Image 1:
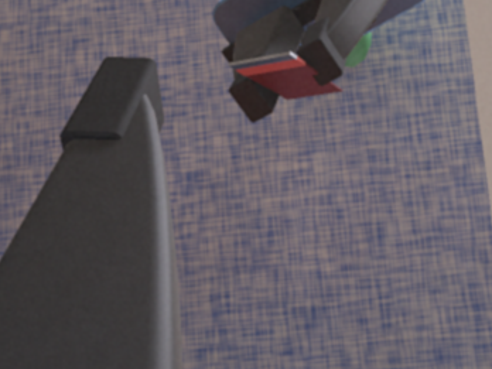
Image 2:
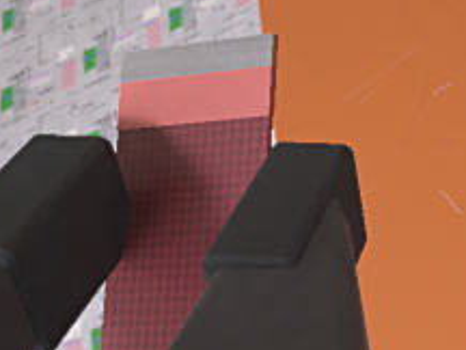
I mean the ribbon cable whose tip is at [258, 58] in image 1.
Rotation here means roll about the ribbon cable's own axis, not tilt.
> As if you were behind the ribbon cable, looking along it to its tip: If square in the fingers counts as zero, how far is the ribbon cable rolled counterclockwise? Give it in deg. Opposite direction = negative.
18

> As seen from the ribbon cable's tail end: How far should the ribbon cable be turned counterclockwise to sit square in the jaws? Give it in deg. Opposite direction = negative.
-18

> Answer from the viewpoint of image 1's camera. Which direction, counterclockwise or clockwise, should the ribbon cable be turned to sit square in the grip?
counterclockwise
